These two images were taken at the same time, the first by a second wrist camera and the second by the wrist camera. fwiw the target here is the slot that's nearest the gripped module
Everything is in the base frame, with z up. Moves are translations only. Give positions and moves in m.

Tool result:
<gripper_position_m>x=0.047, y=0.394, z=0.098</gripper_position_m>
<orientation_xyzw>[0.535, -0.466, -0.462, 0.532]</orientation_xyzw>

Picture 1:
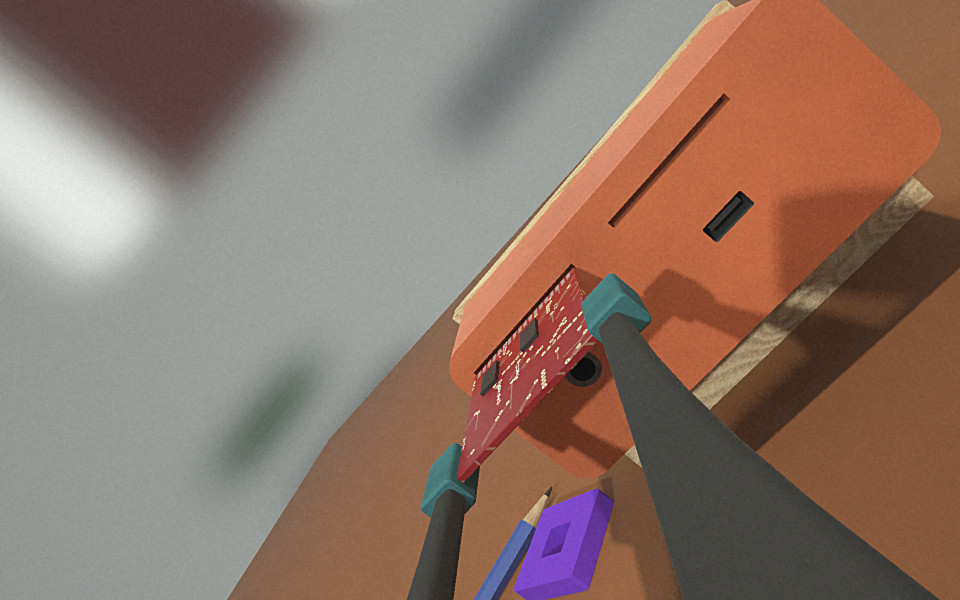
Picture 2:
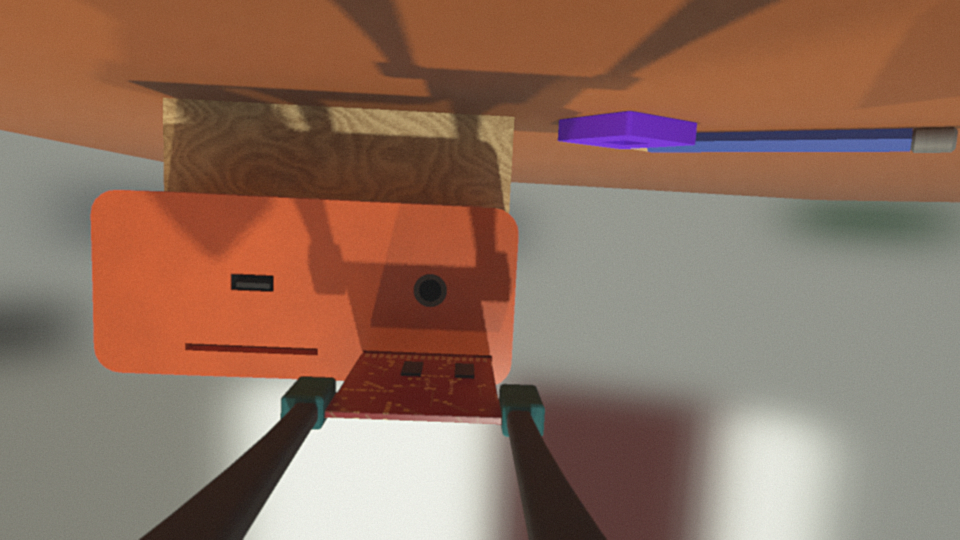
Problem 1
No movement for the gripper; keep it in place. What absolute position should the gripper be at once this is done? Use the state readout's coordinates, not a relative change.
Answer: x=0.047, y=0.394, z=0.098

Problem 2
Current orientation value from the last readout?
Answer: [0.535, -0.466, -0.462, 0.532]
